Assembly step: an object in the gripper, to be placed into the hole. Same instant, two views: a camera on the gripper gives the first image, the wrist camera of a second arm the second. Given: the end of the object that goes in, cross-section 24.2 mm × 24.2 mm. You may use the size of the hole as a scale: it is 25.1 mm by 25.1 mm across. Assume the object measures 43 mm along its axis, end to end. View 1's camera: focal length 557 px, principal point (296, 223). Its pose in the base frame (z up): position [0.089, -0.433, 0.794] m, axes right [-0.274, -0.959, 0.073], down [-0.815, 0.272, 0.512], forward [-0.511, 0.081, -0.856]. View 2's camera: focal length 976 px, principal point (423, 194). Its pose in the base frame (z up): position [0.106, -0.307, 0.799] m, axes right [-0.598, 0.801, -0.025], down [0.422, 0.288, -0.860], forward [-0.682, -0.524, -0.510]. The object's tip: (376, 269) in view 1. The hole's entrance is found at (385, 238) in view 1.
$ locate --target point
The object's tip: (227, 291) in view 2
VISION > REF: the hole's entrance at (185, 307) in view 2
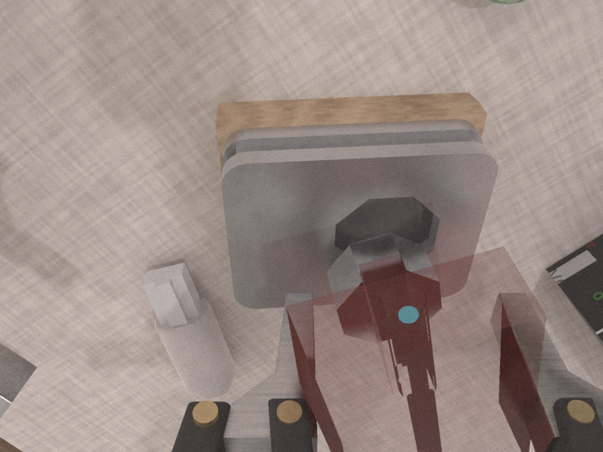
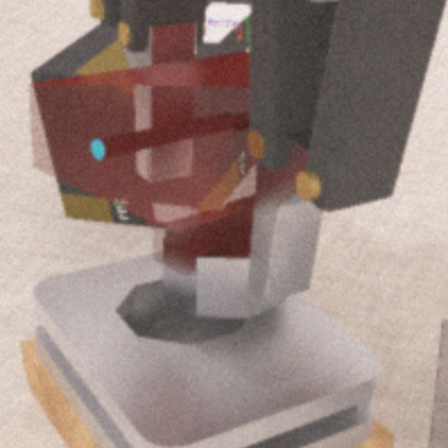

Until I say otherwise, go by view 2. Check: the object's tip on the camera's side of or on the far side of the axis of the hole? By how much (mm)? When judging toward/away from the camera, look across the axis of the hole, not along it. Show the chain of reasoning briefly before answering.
View 2: tip at (227, 291), hole at (185, 307)
View 1: tip at (376, 269), hole at (385, 238)
Let g be the gap along the axis, d the offset away from view 2's camera, and s the offset to the right in view 2
s ≈ 8.0 mm
In view 2 it looks 3.2 mm out along the axis: 0.85 g + 0.52 d - 0.01 s = 3.2
In view 1 it looks -4.4 mm across the axis (right is positive): 0.7 d - 0.71 s = -4.4
Solving: g = 2.7 mm, d = 1.8 mm
Answer: 1.8 mm to the far side
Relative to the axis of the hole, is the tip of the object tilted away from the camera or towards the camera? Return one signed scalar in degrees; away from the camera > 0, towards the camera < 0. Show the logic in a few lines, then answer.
If it were straight, the object would be seen about 59° from end-on
It's seen about 64° from end-on
Its back end leans 64 - 59 = 5° away from the camera, so its tip points towards the camera
Answer: -5
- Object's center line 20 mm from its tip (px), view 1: (399, 334)
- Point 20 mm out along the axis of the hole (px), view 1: (403, 300)
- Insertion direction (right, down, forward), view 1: [-0.08, -0.65, 0.75]
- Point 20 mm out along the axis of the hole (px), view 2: (187, 218)
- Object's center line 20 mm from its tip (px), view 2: (228, 199)
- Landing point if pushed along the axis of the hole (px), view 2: (226, 302)
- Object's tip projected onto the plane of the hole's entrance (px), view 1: (374, 261)
